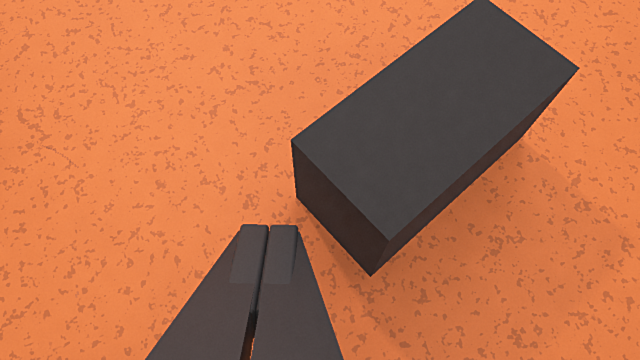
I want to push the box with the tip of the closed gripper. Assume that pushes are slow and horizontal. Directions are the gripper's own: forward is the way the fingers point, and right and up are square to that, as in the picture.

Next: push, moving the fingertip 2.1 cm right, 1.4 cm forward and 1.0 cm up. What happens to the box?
It slides along with almost no turn.

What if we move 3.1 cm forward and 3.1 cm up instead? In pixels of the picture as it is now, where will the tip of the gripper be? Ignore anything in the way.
(276, 82)

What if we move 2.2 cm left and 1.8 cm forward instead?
(199, 198)

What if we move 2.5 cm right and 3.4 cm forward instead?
(356, 173)

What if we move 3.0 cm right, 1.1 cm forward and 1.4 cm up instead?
(385, 170)
